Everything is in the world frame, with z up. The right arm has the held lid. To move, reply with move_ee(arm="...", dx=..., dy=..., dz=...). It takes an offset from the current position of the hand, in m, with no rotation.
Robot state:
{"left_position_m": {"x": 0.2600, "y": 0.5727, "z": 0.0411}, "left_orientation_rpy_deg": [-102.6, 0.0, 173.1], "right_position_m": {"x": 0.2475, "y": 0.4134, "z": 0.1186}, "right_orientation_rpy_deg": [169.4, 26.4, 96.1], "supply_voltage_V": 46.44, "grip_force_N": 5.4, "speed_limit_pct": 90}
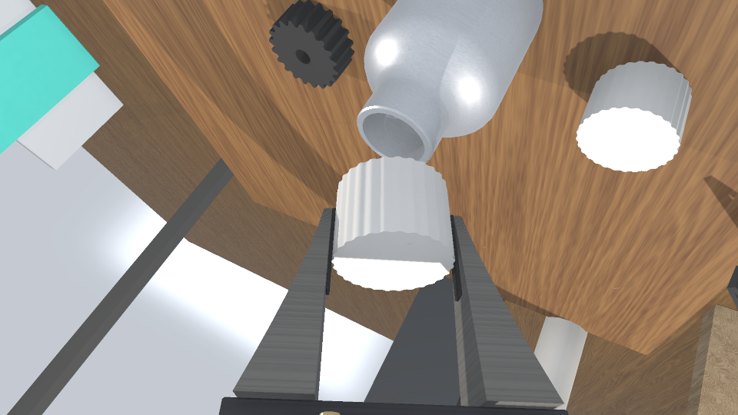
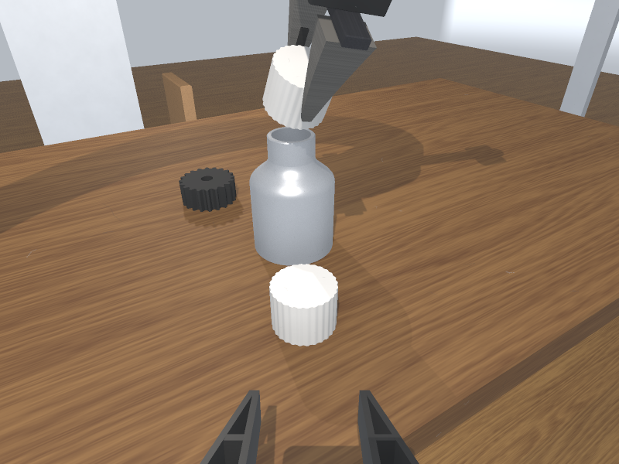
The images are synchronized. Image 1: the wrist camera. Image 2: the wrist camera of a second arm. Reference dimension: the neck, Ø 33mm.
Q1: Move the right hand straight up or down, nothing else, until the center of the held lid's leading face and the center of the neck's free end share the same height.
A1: move_ee(arm="right", dx=0.0000, dy=0.0000, dz=-0.0217)
